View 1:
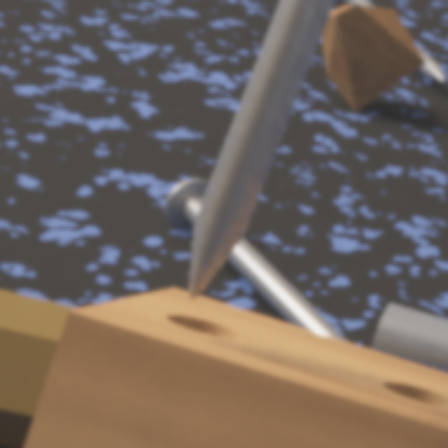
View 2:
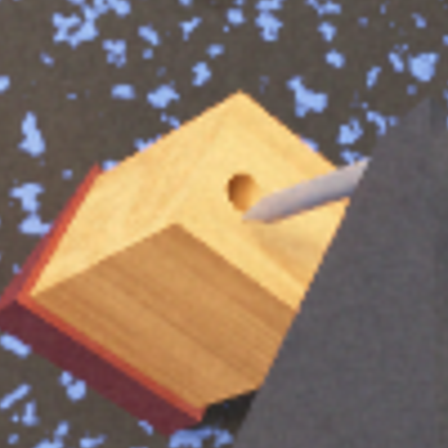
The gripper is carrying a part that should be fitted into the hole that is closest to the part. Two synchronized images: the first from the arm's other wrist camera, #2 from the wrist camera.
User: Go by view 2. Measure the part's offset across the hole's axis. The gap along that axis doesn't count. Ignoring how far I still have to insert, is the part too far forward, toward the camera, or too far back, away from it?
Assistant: It's too far forward.
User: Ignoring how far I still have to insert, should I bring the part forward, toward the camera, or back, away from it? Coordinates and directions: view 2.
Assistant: I should bring it back.
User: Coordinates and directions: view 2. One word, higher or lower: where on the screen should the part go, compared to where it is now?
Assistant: higher
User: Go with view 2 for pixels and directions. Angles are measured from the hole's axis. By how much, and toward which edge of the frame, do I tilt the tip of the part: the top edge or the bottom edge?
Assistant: 4° toward the bottom edge
